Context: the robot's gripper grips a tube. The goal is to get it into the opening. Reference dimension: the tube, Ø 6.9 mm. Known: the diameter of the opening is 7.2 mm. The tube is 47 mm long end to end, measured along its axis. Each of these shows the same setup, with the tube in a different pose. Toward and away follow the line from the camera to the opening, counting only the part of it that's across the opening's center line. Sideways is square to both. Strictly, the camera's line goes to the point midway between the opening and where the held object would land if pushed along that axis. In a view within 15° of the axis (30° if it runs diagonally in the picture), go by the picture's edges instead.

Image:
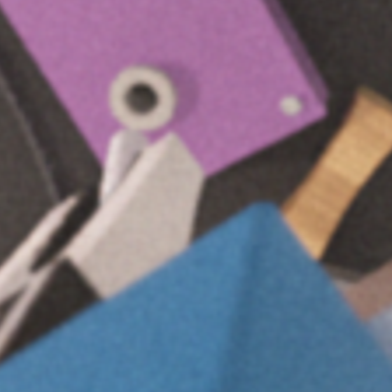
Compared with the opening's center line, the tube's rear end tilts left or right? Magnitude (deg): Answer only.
11.1° right

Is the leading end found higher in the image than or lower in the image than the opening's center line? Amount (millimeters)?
0.6 mm lower
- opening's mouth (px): [142, 99]
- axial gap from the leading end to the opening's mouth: 30.1 mm

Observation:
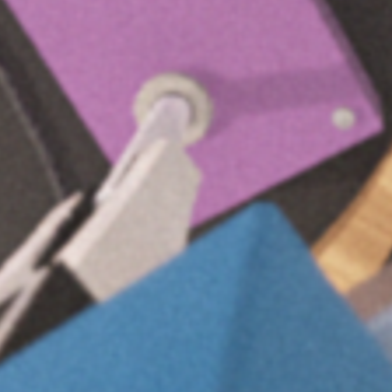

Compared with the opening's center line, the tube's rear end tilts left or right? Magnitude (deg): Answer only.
0.3° right

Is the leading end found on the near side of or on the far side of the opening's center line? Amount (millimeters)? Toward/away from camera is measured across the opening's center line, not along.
0.0 mm
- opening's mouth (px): [172, 112]
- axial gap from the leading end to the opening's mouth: 0.7 mm

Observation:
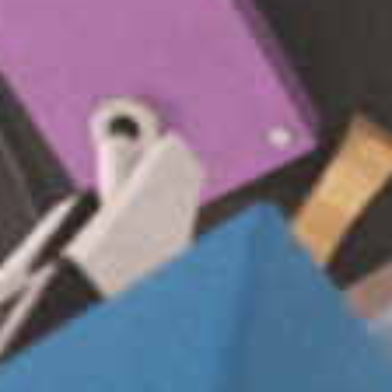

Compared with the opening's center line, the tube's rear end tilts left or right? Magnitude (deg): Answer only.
15.0° right

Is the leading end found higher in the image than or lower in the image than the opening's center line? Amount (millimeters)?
2.5 mm higher
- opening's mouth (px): [124, 131]
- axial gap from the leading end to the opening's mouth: 20.6 mm

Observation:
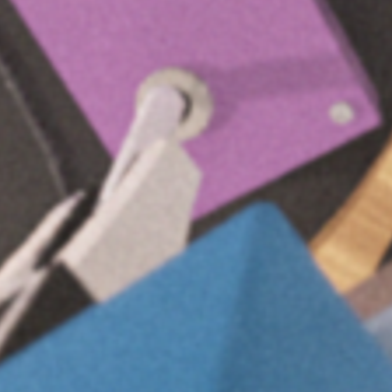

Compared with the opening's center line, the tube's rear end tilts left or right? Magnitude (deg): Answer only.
3.6° right

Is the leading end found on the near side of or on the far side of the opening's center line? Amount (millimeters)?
1.0 mm to the near side
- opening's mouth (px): [173, 107]
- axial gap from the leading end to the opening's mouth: 3.7 mm

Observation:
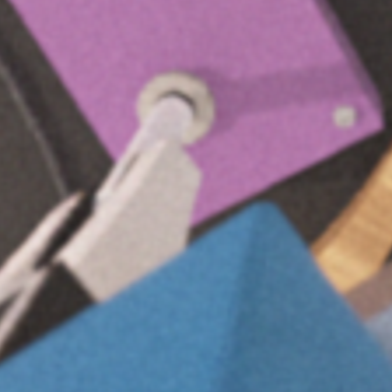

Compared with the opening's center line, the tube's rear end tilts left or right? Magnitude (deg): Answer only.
0.0°

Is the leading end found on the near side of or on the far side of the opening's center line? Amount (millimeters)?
0.0 mm
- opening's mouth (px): [175, 110]
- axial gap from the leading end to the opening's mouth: 2.6 mm

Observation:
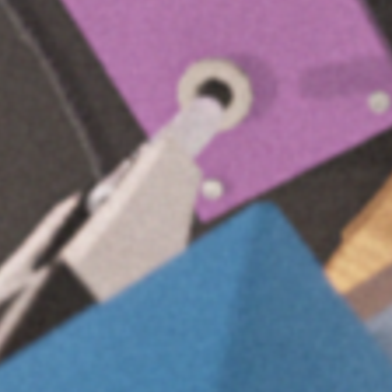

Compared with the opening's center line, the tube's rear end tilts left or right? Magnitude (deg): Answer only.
7.9° left

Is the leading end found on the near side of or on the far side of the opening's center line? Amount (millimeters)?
1.7 mm to the far side
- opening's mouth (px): [214, 96]
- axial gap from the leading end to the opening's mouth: 7.9 mm

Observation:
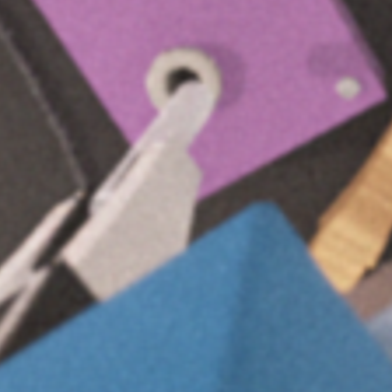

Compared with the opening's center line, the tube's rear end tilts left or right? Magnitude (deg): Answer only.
3.2° left
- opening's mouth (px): [183, 85]
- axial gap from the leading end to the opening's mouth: 9.3 mm

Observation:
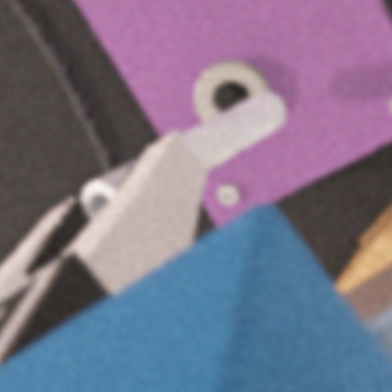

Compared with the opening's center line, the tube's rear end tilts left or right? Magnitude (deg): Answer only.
23.8° left
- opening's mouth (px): [231, 99]
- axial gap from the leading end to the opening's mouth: 5.8 mm
